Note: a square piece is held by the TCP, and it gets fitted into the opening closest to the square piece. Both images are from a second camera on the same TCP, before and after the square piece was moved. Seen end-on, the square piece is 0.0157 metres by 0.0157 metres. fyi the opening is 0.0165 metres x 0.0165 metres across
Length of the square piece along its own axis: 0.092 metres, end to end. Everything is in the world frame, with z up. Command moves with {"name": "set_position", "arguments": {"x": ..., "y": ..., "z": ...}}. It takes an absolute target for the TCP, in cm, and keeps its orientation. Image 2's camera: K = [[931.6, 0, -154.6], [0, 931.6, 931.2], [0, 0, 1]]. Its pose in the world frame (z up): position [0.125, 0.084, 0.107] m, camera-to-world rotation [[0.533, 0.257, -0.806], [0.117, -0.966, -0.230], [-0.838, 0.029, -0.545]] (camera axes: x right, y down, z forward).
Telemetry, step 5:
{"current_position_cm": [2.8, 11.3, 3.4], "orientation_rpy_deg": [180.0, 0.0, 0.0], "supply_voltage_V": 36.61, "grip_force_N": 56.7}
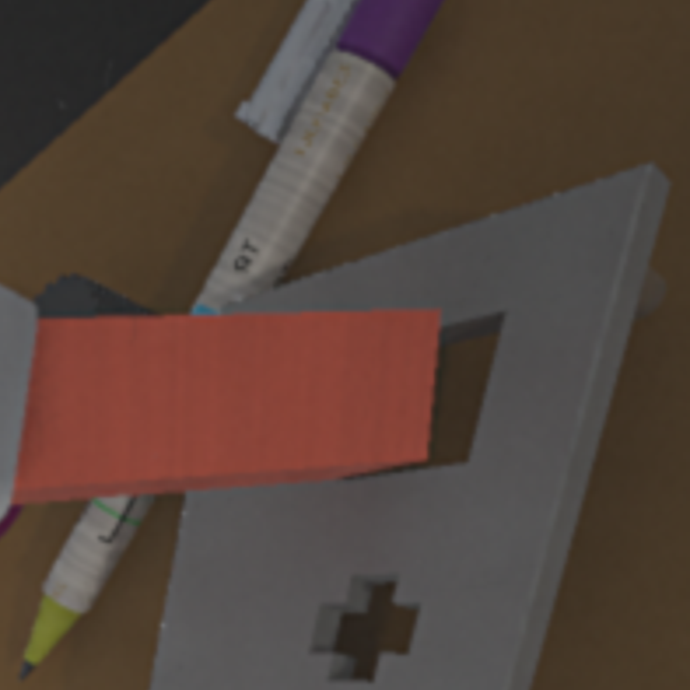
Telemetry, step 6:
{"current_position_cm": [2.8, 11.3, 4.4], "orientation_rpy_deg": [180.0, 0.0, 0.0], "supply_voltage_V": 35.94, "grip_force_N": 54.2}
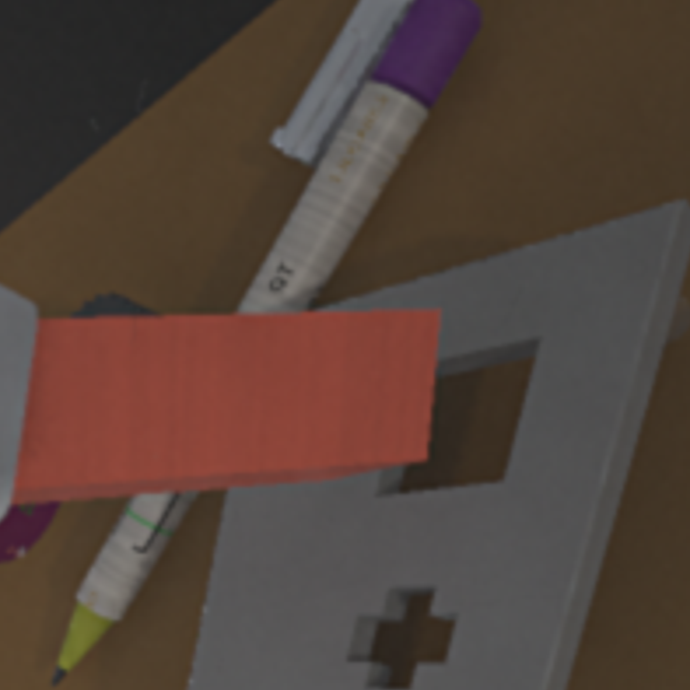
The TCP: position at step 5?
[2.8, 11.3, 3.4]
